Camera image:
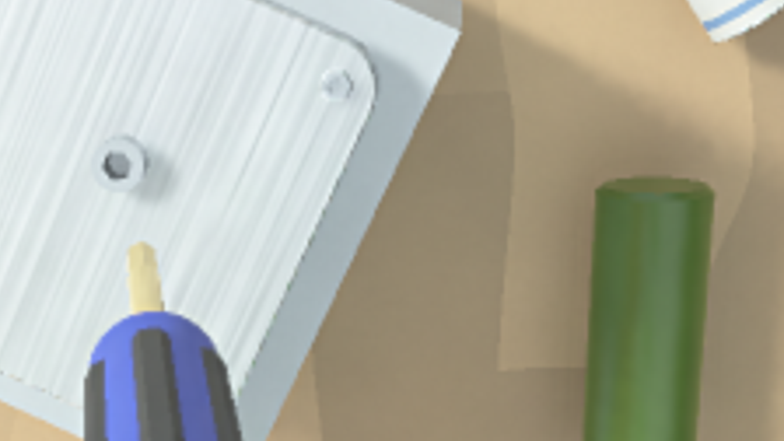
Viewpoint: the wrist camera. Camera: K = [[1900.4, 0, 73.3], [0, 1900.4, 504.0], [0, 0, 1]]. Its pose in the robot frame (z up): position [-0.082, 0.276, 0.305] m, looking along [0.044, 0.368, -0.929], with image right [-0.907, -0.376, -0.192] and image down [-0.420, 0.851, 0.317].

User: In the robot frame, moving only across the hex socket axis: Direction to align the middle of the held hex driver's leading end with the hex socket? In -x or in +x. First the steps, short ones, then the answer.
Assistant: Move right ≈ -6.0 mm, along [-0.92, -0.38, 0.00]
Move down in the image ≈ -7.8 mm, along [-0.38, 0.92, 0.00]
x: -6.0 × -0.92 + -7.8 × -0.38 = 8.5 mm
Answer: +x
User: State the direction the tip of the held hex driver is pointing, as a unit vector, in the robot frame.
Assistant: [0.21, -0.01, -0.98]
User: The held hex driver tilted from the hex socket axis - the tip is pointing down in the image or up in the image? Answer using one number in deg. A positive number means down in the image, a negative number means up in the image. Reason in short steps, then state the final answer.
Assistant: Tip at (141, 255)
50 mm back along its center line: (158, 404)
If it were straight, that would be at (56, 358)
The difference has a component of 44.1 px down in the image
At about 10.24 px/mm, that's 44.1 / 10.24 = 4.3 mm
Its back end leans asin(4.3 / 50) = 5° that way, so its tip points up in the image
Answer: -5
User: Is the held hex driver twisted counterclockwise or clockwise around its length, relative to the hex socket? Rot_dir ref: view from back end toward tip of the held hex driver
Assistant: Counterclockwise
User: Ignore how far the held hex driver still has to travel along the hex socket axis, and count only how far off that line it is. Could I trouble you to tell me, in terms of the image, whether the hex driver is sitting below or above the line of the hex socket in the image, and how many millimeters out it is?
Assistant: Below, 7.8 mm
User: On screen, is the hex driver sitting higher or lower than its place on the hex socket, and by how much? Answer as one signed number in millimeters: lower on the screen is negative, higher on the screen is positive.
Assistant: -7.8 mm
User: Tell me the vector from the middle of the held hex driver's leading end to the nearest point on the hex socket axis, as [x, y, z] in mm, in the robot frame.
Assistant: [8.5, -4.9, 0.0]
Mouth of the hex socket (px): (117, 165)
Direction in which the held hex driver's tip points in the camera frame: [0.00, -0.40, 0.92]
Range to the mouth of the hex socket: 24.4 cm
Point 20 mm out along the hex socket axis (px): (87, 191)
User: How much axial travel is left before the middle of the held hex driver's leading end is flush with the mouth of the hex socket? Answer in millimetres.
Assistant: Hard to tell when looking along the axis: probably 8 to 33 mm. A side view would settle it.
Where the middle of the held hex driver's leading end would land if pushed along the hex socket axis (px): (162, 228)
